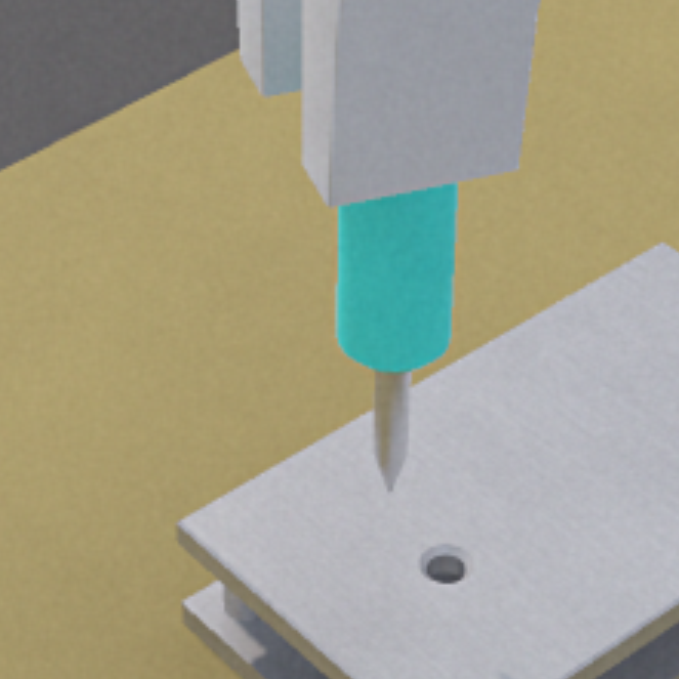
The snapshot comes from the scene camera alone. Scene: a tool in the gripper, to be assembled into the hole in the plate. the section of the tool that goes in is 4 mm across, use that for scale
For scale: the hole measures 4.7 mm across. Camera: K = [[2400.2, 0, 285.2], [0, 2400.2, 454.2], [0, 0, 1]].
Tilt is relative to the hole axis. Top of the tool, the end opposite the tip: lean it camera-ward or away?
Camera-ward

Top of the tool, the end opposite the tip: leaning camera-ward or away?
Away

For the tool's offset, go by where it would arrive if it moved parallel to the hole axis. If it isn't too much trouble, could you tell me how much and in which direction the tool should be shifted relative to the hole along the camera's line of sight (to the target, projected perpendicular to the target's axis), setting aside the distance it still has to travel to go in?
2 mm away from the camera

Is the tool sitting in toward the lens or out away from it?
in

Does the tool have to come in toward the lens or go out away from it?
out

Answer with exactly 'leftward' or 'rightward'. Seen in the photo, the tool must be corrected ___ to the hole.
rightward
